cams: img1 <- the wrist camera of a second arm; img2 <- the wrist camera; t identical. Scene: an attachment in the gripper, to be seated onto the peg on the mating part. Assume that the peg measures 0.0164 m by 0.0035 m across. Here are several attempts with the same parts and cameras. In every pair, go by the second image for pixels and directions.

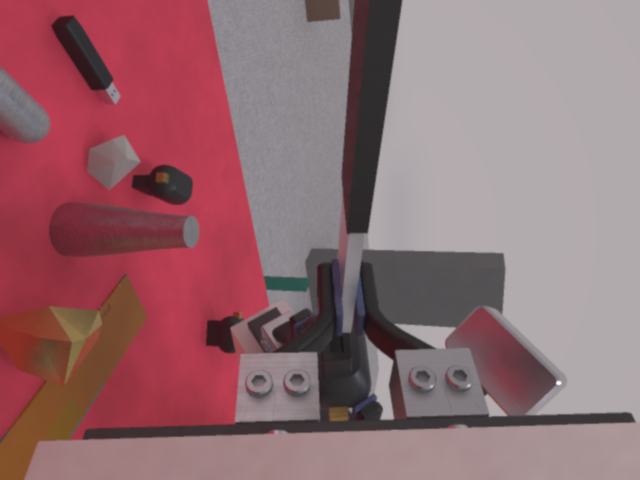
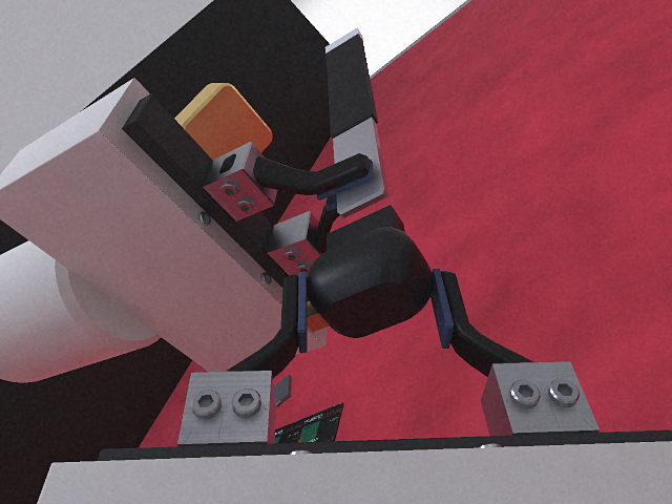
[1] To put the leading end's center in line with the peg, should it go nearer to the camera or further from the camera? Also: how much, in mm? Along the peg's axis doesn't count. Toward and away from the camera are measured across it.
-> nearer, 2.4 mm
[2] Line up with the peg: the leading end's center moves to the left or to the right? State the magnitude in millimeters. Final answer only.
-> right, 0.4 mm

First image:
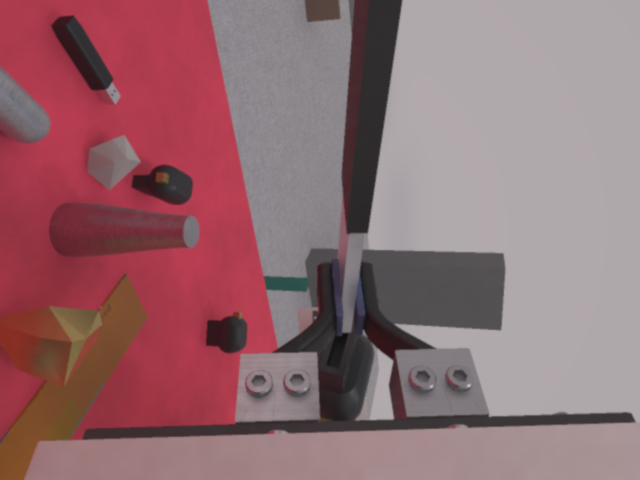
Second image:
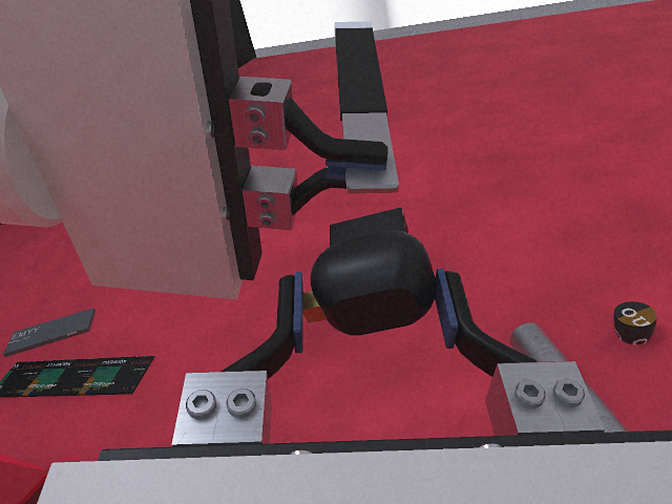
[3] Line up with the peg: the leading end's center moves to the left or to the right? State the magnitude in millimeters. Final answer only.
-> right, 2.5 mm

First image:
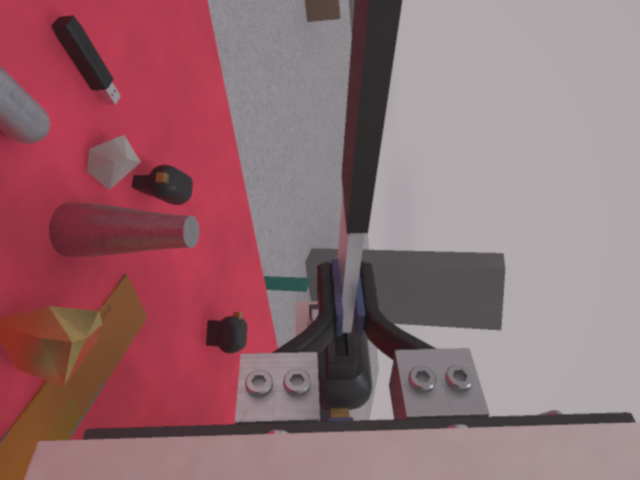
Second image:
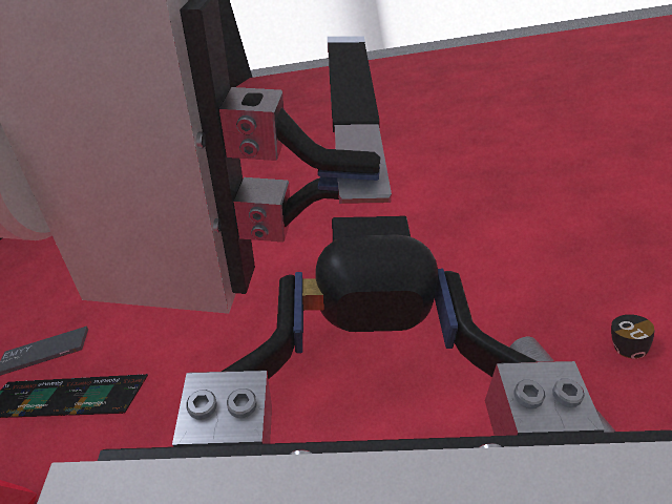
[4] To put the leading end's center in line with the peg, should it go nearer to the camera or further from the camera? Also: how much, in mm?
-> 0.0 mm
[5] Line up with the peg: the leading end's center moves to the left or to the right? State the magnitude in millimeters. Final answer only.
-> 0.0 mm

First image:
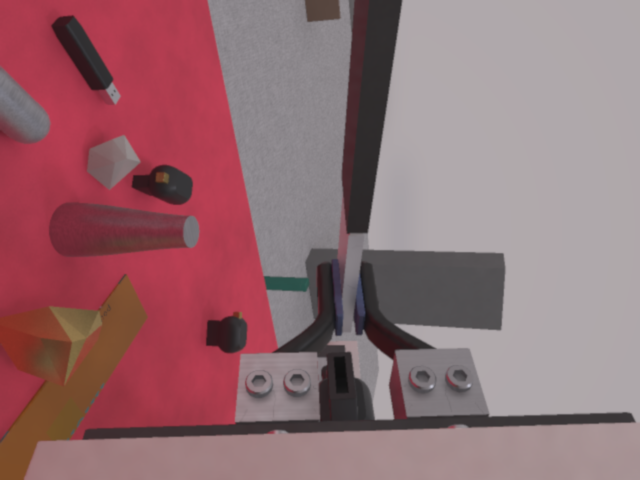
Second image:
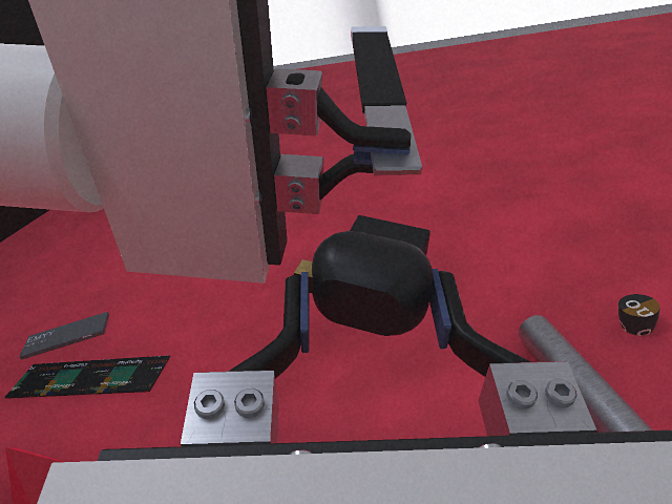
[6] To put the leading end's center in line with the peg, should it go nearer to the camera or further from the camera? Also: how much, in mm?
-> further, 2.0 mm
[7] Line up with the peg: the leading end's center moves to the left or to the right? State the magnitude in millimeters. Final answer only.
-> right, 5.4 mm
